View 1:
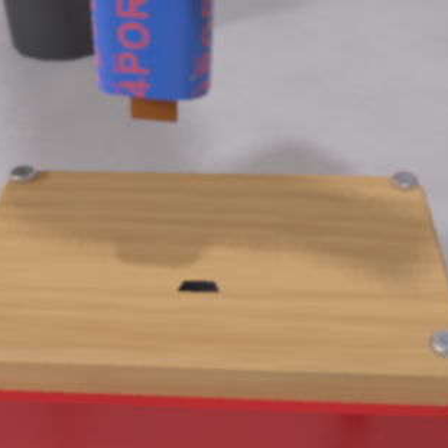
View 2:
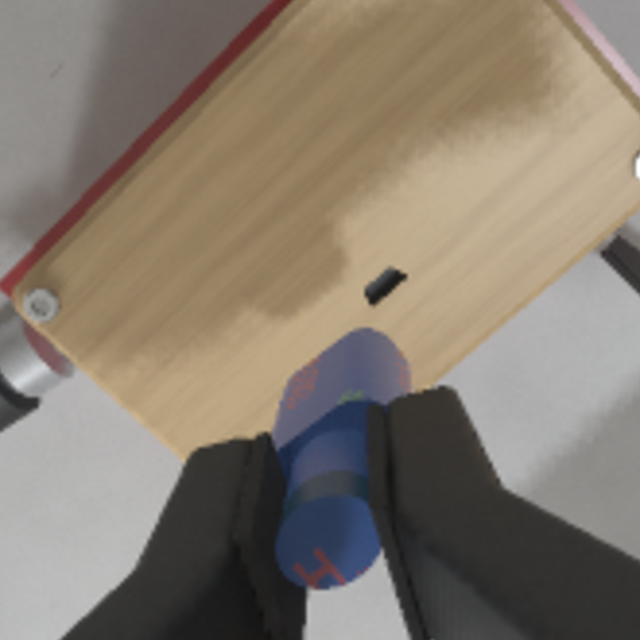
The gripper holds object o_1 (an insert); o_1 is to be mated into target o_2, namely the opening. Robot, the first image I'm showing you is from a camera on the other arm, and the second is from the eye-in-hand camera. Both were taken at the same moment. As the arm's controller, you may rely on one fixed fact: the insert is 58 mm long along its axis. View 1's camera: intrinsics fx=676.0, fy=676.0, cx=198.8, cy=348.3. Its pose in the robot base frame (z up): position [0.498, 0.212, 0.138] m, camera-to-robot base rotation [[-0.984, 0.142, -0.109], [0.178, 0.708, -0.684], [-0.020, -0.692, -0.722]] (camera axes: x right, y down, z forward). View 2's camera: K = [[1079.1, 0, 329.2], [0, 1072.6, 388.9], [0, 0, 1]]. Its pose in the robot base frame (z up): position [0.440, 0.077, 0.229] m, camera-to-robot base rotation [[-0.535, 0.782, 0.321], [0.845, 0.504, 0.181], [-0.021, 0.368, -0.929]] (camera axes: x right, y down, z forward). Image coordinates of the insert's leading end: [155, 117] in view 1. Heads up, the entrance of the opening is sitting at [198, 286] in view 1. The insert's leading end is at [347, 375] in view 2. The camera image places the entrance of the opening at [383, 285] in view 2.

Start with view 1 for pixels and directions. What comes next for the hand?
Tilt the insert's tail end 3° to the left and 4° toward the viewer, pivoting on its tip. Twist it 5° anticlockwise, as seen from its tail end. Shift the insert 6.4 mm to the right and 2.5 mm toward the viewer. Then guide it straight in.
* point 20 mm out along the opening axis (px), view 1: [196, 202]
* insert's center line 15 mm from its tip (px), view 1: [153, 21]
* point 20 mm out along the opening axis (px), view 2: [386, 320]
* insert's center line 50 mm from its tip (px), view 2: [332, 510]
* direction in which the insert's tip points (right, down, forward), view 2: [0.05, -0.29, 0.96]
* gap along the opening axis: 35.5 mm
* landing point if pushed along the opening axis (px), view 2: [348, 303]
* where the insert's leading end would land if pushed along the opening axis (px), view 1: [167, 279]
